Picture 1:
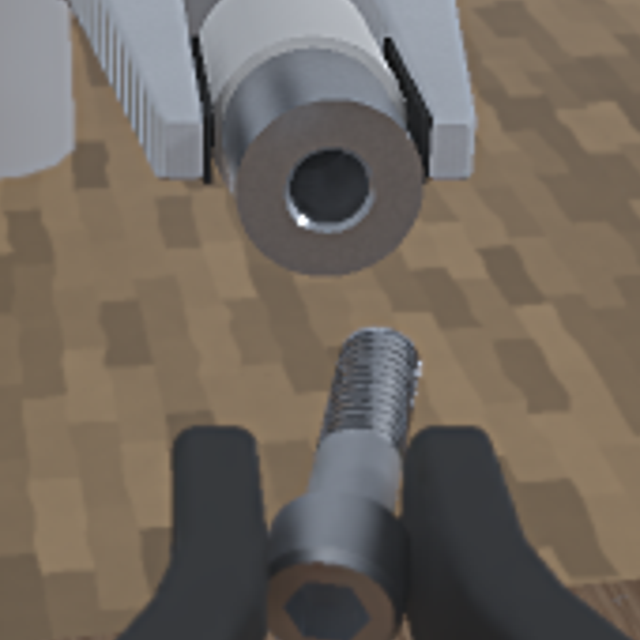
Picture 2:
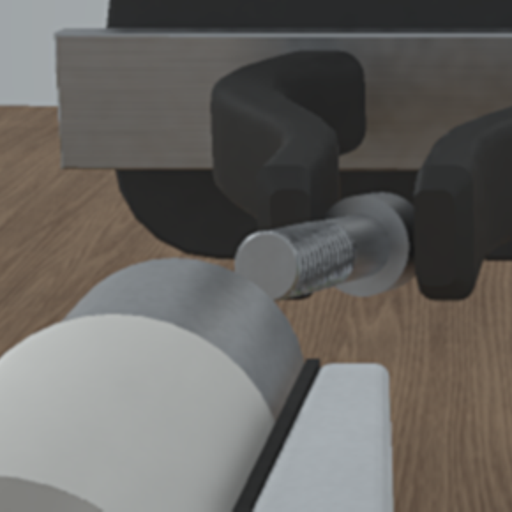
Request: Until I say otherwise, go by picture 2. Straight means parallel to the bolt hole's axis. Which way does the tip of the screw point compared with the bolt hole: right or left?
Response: Left
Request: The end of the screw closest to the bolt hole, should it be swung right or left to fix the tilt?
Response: It should be swung right.
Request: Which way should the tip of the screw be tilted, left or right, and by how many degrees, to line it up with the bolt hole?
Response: Right, 15 degrees
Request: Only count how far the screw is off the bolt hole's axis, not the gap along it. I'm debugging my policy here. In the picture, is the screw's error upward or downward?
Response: Downward
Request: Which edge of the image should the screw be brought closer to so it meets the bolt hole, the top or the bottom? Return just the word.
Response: top
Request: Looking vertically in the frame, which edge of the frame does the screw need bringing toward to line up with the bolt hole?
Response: The top edge
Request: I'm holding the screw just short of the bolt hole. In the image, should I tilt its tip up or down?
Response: Down
